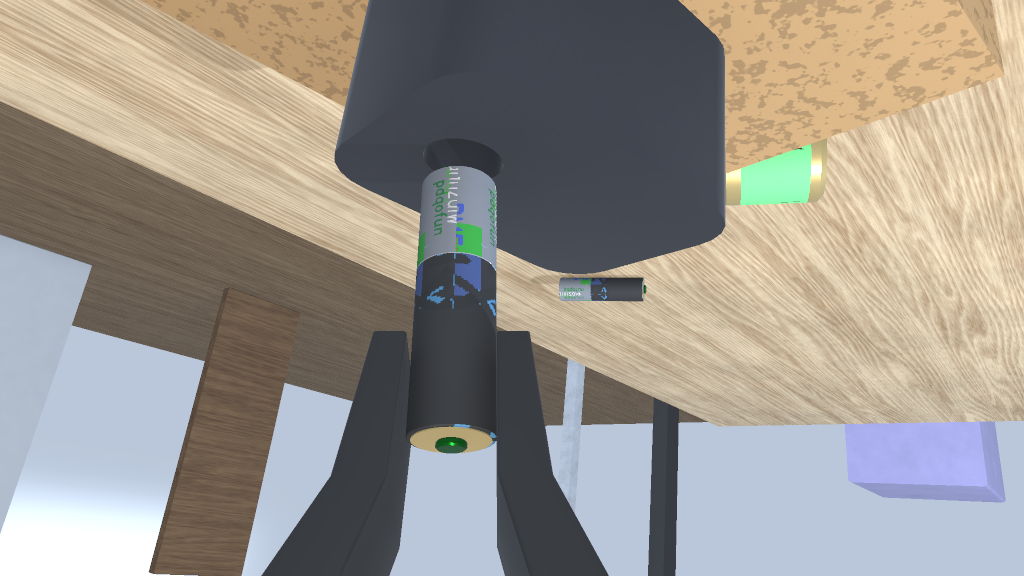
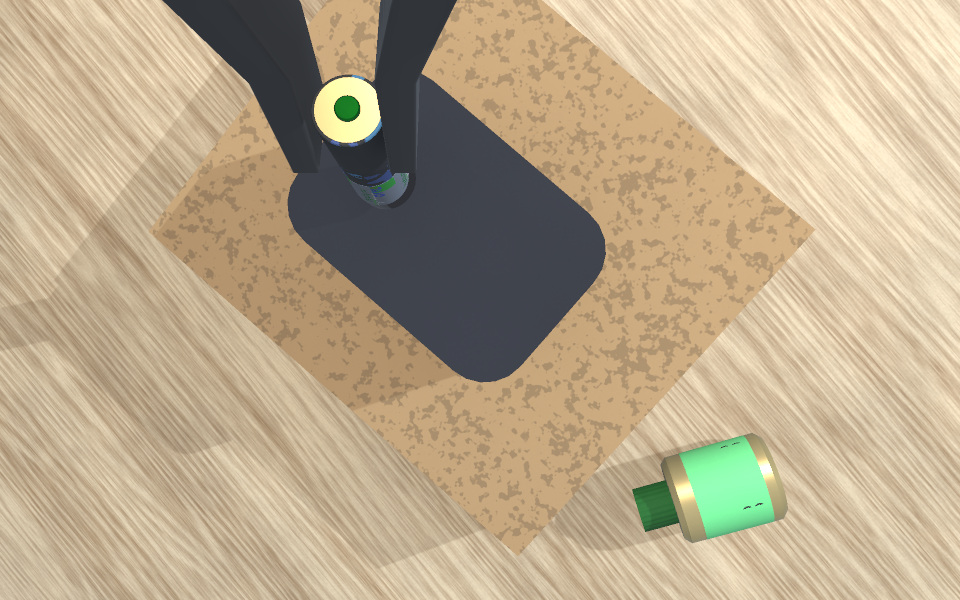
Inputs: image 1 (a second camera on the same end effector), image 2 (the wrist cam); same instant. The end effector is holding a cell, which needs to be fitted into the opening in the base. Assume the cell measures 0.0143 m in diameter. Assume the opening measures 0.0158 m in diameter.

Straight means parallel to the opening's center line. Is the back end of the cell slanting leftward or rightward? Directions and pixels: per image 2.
It slants rightward.

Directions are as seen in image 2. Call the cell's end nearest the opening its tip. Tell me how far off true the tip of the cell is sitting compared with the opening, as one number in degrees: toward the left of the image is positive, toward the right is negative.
6°

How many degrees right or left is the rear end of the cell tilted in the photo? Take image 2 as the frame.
6° right.

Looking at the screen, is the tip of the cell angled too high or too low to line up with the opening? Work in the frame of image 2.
Too low

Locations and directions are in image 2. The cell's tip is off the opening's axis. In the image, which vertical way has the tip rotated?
Down

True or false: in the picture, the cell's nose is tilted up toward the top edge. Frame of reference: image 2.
False
